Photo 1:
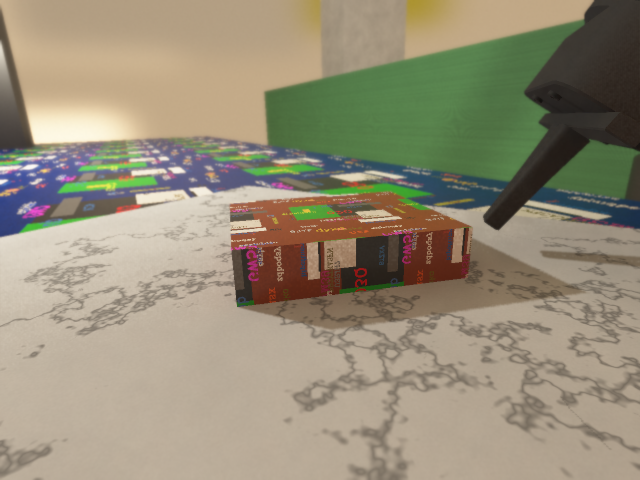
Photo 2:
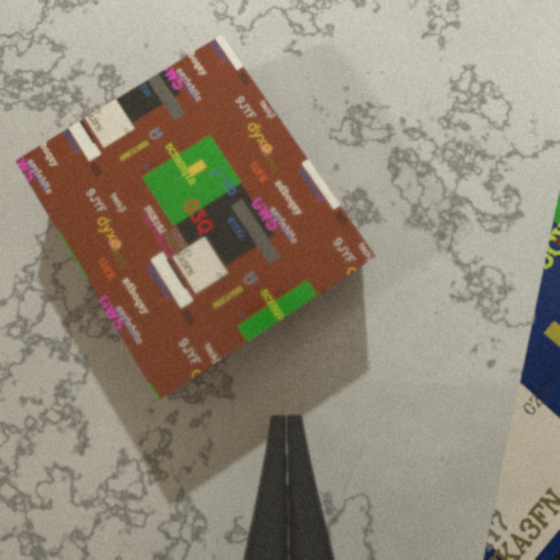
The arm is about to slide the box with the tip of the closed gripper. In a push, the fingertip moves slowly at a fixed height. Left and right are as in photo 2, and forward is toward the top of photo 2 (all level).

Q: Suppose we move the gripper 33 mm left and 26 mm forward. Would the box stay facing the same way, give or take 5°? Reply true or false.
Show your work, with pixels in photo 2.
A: The push goes from (286, 422) to (183, 337).
In photo 2, it goes mostly left.
The center of mass is at (199, 216).
The push's line passes below the center of mass.
Pushing left, below the center of mass, turns it clockwise.
Answer: false
